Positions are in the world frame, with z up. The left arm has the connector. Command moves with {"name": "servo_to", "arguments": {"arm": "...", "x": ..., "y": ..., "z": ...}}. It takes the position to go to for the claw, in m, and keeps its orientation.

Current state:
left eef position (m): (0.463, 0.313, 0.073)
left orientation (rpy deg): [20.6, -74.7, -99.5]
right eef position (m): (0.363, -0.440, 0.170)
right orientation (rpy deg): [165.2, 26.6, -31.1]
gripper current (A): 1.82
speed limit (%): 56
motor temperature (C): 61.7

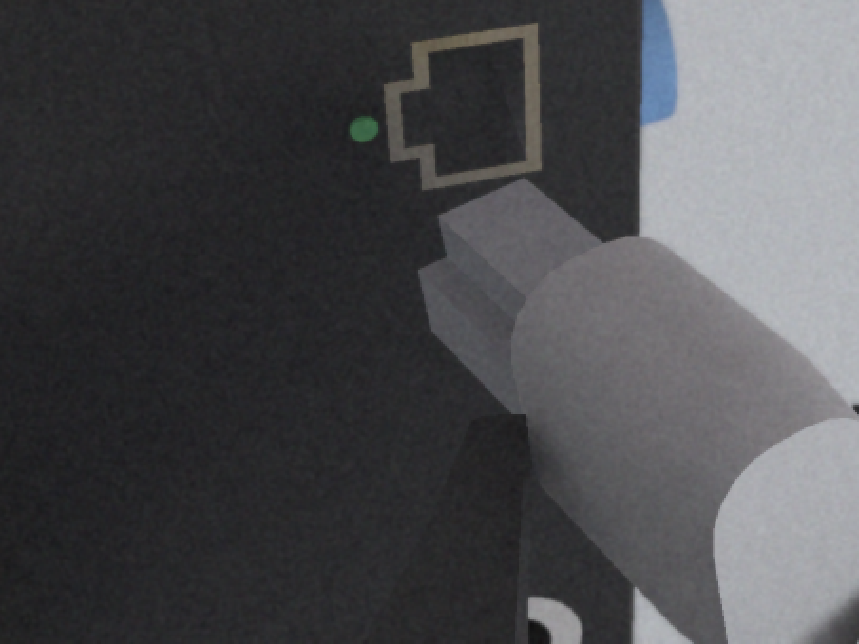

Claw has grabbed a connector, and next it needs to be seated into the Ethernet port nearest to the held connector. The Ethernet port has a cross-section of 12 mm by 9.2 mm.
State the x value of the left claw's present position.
0.463

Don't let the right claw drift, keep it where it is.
{"name": "servo_to", "arguments": {"arm": "right", "x": 0.363, "y": -0.440, "z": 0.170}}
